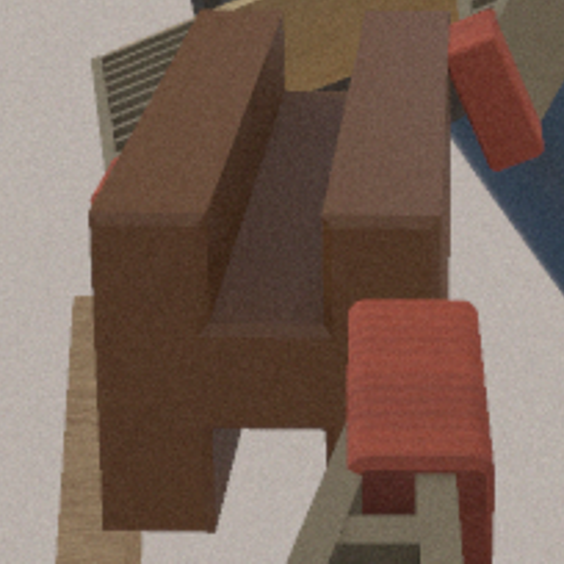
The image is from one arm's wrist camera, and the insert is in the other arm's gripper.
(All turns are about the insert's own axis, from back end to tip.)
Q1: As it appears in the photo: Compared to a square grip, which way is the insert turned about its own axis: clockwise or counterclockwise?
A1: clockwise
